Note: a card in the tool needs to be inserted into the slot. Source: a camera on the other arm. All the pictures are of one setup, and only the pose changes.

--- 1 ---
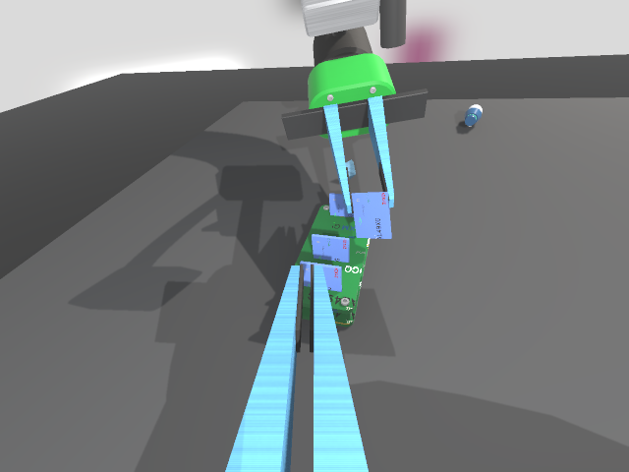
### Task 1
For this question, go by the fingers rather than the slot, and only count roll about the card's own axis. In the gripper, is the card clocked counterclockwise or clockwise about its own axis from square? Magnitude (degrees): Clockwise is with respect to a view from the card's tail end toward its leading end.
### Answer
clockwise, 23 degrees

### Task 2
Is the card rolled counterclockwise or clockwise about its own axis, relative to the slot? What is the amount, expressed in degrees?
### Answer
clockwise, 9 degrees

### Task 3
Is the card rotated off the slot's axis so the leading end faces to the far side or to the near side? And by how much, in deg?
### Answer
near side, 16 degrees

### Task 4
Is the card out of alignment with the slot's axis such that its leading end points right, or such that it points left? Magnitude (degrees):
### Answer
right, 8 degrees
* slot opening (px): (338, 235)

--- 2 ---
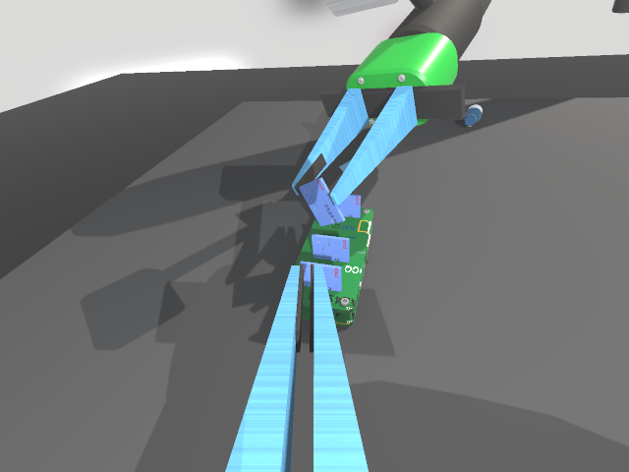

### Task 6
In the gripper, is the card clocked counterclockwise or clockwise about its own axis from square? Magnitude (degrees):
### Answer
0 degrees

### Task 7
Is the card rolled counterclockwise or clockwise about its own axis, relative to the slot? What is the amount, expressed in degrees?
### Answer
clockwise, 24 degrees

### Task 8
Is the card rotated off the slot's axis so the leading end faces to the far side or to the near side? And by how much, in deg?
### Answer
near side, 20 degrees

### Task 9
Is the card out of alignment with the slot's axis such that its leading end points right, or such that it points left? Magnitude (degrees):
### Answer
right, 26 degrees
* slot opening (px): (338, 235)

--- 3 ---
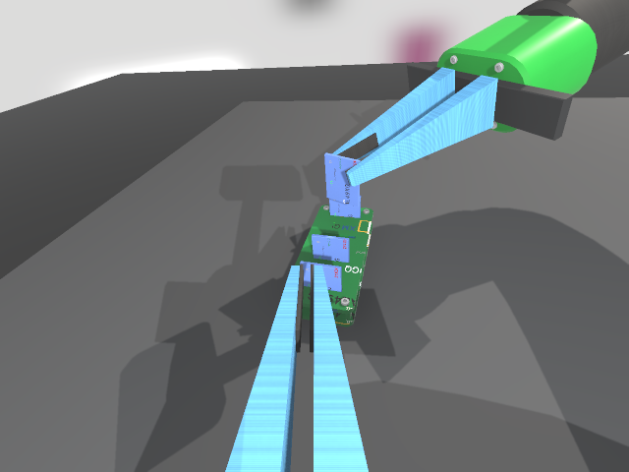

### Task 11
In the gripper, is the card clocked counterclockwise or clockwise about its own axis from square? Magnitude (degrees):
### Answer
counterclockwise, 29 degrees

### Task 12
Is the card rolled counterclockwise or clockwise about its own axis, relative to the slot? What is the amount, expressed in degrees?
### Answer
clockwise, 20 degrees

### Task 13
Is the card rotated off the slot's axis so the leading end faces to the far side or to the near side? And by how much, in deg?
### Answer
0 degrees

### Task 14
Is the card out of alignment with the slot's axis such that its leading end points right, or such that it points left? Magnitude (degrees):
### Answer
0 degrees
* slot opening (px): (338, 235)

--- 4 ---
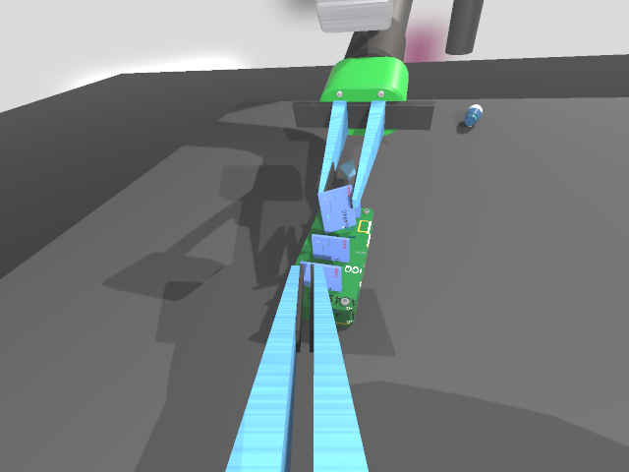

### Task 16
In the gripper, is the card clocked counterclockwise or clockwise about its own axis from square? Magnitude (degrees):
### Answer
counterclockwise, 30 degrees

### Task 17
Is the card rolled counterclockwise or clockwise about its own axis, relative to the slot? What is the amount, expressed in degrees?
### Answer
counterclockwise, 30 degrees

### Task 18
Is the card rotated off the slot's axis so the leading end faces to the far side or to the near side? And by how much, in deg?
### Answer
near side, 5 degrees

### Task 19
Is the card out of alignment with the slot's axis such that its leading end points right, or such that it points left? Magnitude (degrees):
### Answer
right, 6 degrees
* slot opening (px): (338, 235)

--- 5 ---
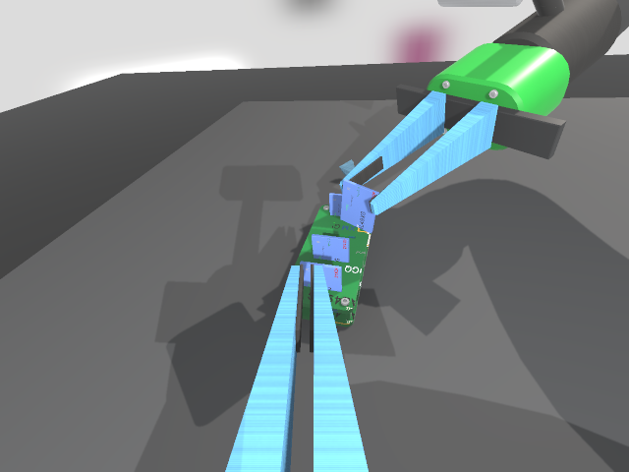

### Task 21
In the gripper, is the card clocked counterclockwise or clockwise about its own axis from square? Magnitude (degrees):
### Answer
counterclockwise, 18 degrees

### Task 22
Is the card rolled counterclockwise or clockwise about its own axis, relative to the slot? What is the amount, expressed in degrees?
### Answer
clockwise, 22 degrees

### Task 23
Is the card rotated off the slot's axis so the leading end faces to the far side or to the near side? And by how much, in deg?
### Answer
far side, 4 degrees

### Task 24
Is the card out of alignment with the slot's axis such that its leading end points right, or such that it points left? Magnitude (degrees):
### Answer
left, 4 degrees
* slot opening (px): (338, 235)

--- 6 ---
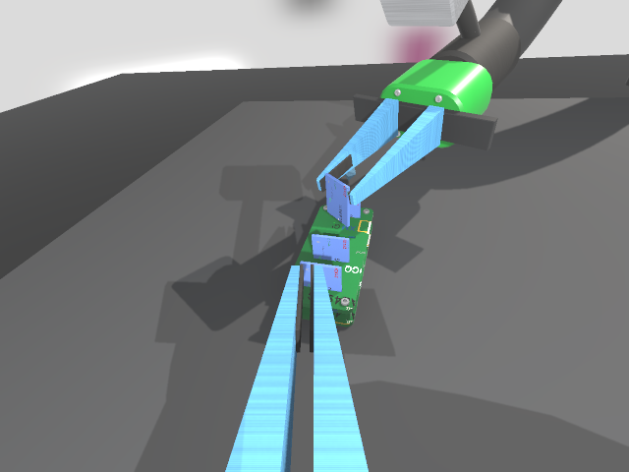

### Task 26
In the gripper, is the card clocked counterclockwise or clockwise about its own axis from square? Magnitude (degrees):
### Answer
clockwise, 13 degrees

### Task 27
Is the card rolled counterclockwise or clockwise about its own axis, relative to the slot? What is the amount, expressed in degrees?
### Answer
clockwise, 41 degrees

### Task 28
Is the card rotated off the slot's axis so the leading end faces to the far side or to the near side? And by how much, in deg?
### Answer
far side, 1 degree

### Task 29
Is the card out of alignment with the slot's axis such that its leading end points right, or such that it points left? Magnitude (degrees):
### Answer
0 degrees
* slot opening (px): (338, 235)

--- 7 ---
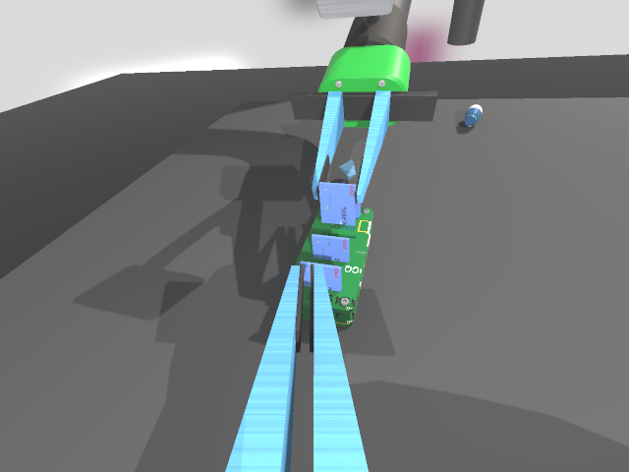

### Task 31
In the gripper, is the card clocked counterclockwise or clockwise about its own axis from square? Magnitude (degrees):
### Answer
0 degrees

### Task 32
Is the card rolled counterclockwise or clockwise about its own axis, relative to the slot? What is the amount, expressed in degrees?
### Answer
0 degrees

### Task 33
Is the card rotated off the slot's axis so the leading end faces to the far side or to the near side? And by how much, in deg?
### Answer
0 degrees

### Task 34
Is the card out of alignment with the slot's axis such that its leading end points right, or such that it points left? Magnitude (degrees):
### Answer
0 degrees
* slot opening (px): (338, 235)

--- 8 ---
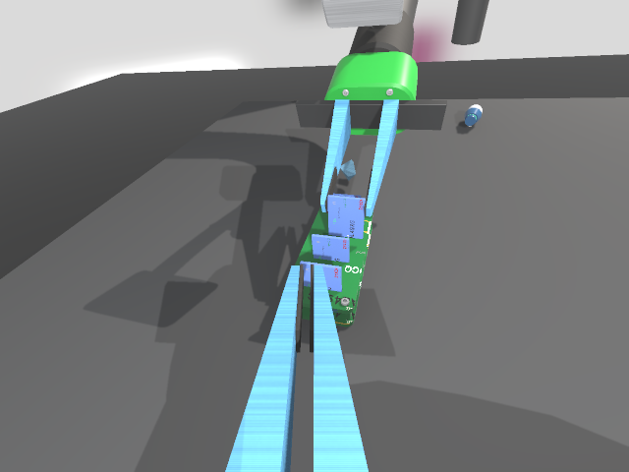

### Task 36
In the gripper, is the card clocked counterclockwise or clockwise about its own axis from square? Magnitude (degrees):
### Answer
0 degrees

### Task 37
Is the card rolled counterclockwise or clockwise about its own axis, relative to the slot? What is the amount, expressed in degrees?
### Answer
0 degrees

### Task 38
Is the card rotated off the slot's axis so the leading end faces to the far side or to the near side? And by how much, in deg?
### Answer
0 degrees

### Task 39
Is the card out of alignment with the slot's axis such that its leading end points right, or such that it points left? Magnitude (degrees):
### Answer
left, 1 degree
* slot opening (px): (338, 235)
